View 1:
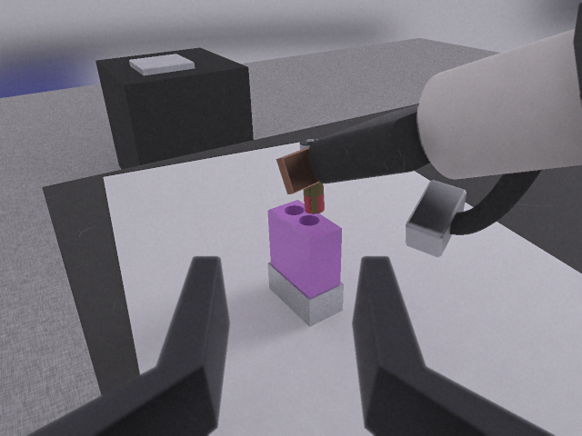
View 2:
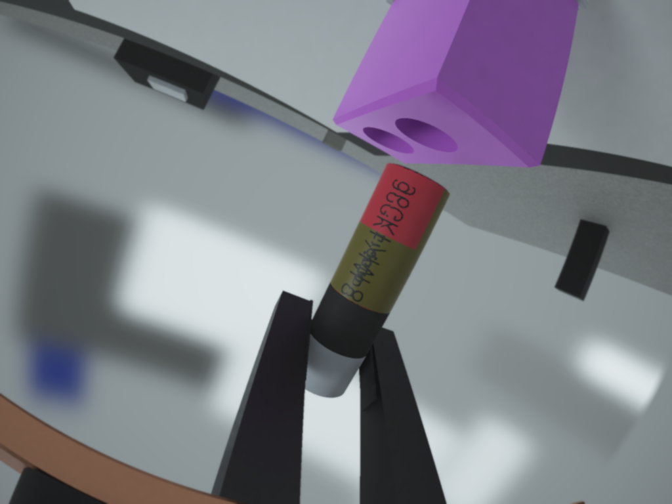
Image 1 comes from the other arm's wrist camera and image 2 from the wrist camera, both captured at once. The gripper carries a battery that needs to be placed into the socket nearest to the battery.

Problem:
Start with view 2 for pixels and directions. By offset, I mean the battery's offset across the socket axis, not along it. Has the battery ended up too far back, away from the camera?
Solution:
No

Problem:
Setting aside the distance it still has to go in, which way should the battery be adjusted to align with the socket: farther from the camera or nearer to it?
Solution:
Farther

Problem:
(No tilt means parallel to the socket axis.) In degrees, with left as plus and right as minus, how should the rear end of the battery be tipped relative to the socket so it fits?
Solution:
-2°

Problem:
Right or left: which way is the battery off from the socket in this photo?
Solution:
It's off to the right.

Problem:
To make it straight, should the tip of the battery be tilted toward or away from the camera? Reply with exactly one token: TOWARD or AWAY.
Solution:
AWAY
